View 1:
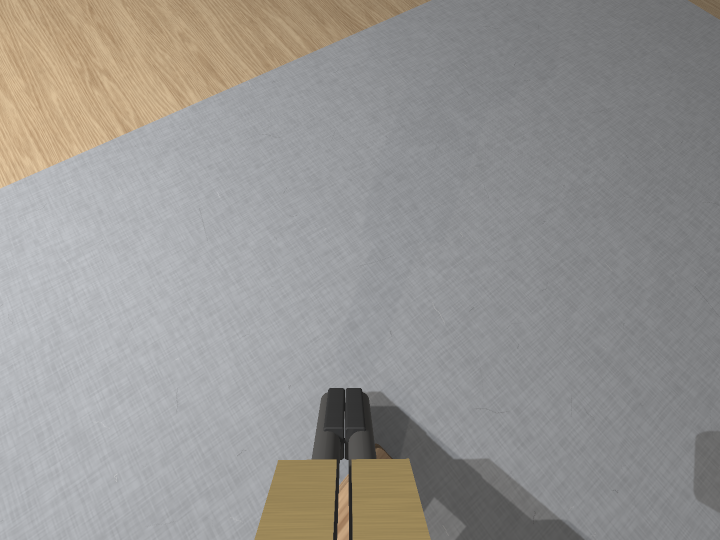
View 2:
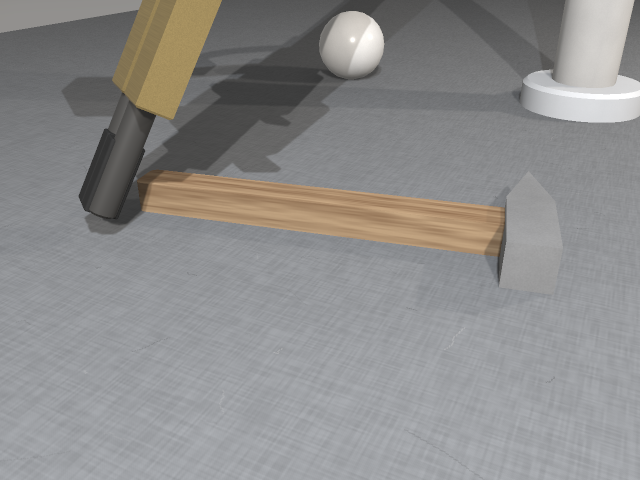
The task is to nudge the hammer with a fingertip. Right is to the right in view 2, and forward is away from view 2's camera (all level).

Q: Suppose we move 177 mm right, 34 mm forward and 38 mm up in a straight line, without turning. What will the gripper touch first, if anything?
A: Nothing
